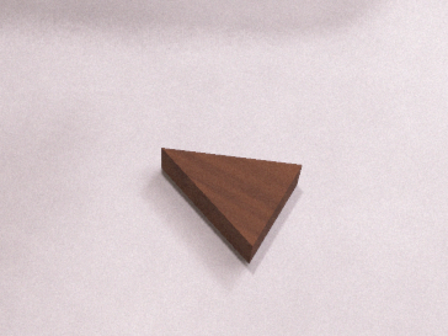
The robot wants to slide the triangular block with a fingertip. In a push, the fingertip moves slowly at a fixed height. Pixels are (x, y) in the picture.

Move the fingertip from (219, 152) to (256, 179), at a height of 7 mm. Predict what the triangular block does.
It slides, and turns clockwise by about 10° (seen from above).
